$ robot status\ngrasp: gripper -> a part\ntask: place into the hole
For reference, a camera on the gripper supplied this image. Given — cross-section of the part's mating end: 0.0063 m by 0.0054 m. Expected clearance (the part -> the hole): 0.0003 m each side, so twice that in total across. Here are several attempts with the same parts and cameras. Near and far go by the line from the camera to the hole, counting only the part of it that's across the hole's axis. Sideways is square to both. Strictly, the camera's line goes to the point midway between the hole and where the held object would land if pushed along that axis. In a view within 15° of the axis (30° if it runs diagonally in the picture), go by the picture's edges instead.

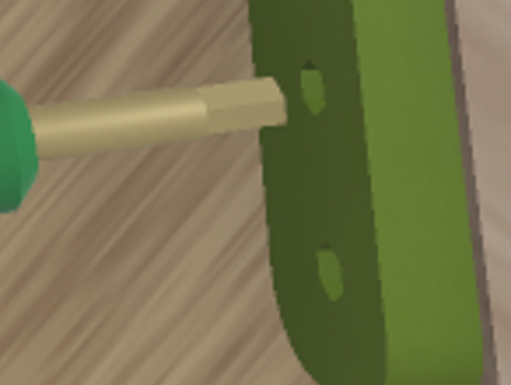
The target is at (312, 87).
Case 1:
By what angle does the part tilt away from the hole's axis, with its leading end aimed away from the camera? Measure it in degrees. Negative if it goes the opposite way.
+1.0
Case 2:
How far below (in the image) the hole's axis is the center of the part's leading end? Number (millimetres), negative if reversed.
+1

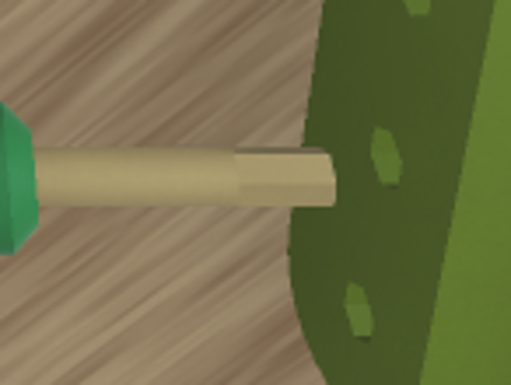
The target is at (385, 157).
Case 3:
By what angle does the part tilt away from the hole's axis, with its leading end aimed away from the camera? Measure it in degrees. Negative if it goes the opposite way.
-11.0
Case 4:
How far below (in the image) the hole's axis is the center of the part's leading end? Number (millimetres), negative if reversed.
+2

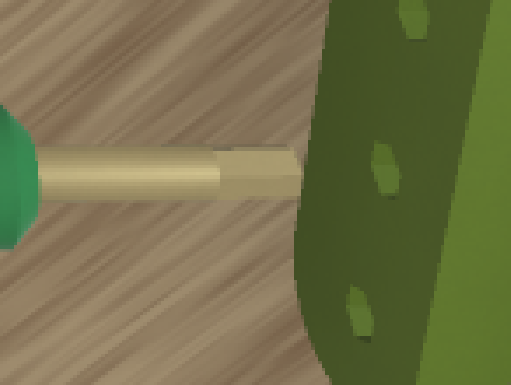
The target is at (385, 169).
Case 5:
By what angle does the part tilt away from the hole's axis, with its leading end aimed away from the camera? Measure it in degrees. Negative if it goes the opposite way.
0.0
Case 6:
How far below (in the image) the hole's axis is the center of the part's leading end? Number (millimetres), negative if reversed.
0

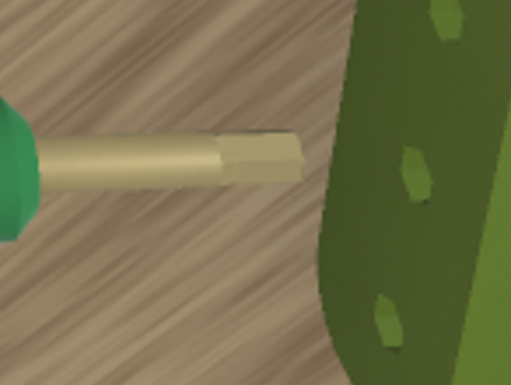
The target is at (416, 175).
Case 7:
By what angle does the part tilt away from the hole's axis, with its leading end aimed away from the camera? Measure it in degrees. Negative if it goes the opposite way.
-1.3
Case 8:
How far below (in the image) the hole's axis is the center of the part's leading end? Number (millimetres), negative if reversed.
-2

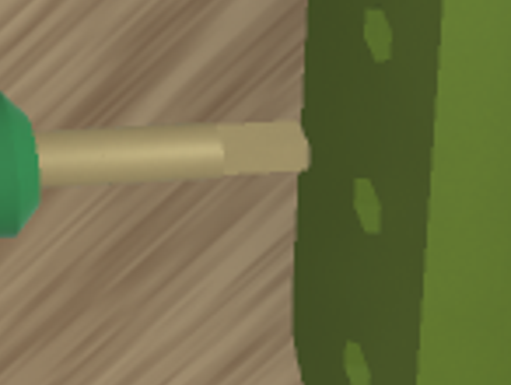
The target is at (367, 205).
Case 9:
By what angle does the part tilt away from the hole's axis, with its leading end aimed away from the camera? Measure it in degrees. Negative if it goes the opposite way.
-2.1
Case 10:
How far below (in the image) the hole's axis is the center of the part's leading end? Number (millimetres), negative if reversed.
-7

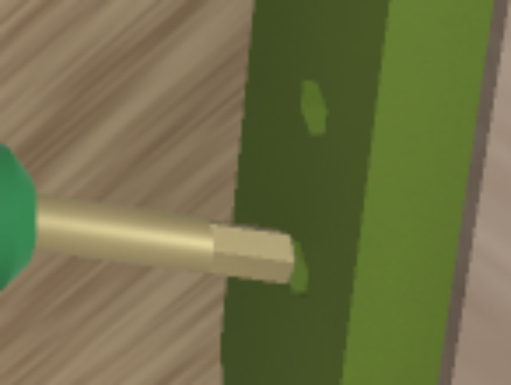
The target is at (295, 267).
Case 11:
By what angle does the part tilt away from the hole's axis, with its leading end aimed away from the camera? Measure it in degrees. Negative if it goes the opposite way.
+4.3
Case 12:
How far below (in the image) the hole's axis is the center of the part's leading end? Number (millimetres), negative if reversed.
-1

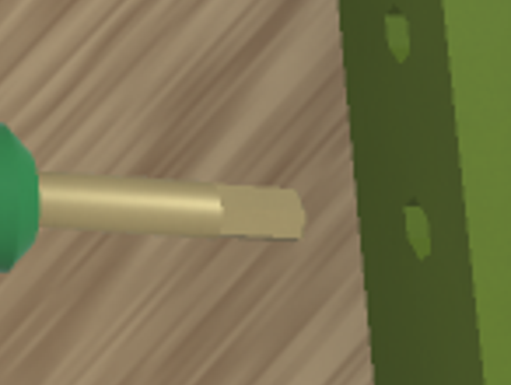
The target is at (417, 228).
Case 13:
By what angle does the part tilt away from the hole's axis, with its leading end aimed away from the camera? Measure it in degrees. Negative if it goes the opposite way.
+5.7
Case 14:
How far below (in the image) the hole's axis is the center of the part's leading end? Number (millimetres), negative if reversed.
-1
